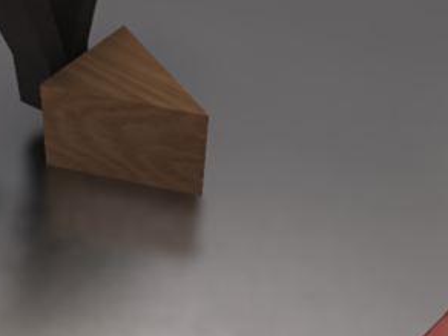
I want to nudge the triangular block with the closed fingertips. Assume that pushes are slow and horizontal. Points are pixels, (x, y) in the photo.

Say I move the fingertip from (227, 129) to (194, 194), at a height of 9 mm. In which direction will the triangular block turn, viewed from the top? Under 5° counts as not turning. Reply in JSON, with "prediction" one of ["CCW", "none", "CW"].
{"prediction": "CW"}

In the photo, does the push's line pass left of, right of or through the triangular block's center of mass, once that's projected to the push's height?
Right of it

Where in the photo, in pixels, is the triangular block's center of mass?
(123, 113)
